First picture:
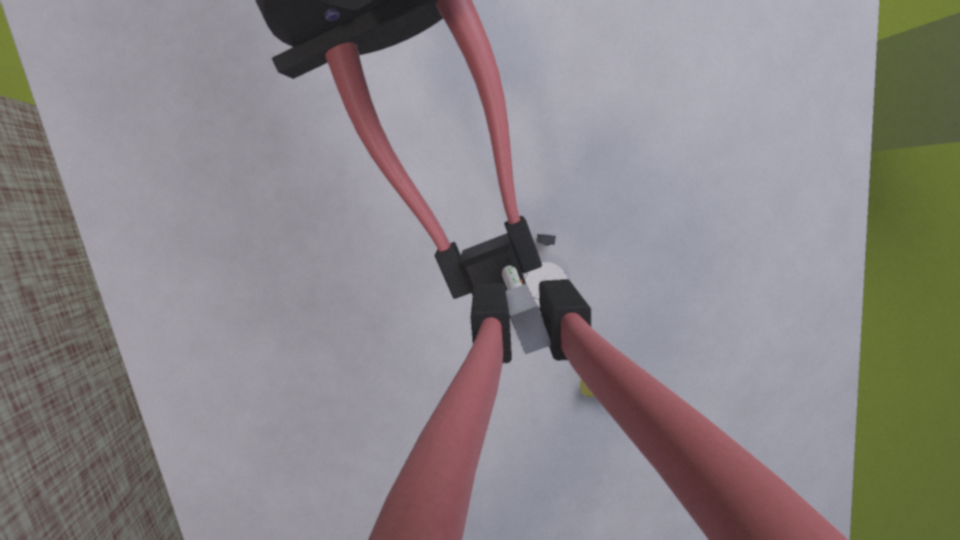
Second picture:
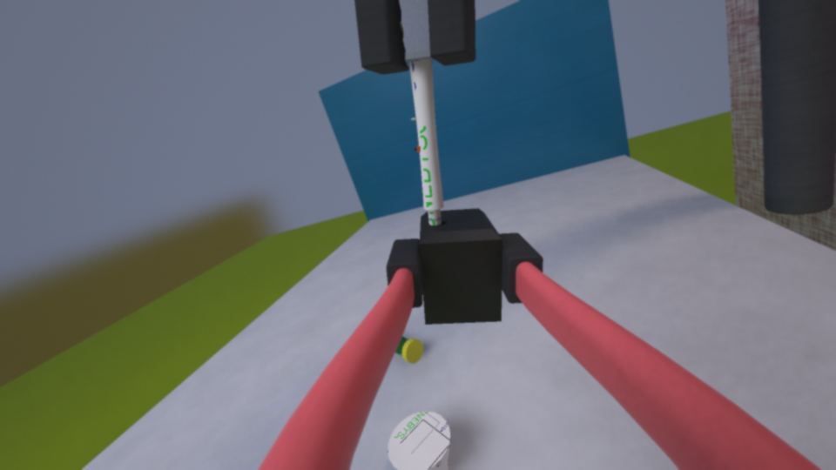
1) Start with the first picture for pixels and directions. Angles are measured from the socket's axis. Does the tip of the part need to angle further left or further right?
Further right

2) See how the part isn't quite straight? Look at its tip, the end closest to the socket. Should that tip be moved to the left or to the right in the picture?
Right

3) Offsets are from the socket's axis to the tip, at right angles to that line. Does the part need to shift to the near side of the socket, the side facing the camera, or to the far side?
far

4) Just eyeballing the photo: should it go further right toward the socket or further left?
It should go further left.

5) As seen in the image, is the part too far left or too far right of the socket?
Too far right
